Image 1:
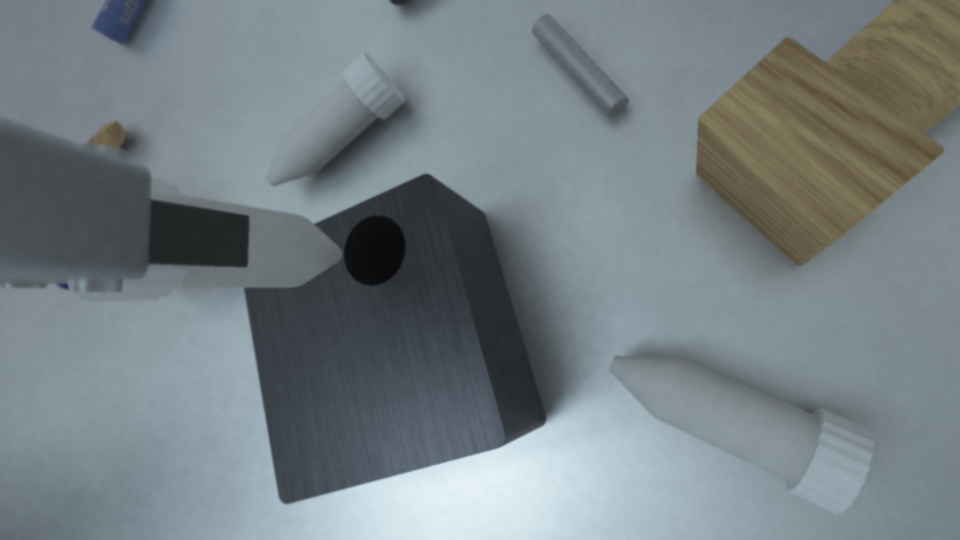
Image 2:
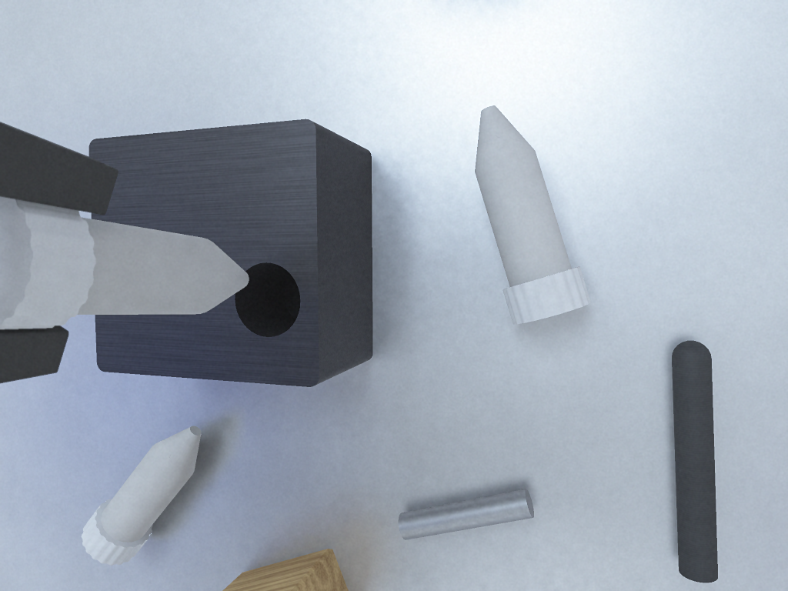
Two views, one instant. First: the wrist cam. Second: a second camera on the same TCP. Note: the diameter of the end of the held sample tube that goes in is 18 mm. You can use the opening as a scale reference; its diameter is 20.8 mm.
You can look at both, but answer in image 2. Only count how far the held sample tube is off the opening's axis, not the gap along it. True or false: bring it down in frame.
True

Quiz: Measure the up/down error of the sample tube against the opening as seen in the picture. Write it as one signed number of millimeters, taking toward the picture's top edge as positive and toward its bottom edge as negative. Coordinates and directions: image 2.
+6 mm

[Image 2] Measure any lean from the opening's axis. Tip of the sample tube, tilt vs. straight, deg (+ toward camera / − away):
5°

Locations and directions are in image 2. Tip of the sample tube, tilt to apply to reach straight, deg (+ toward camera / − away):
-5°

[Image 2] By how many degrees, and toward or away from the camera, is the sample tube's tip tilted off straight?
5 degrees, toward the camera.

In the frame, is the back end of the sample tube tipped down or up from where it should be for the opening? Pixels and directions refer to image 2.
up

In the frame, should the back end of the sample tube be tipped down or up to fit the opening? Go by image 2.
down

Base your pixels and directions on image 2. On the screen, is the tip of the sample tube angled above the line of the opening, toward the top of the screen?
No
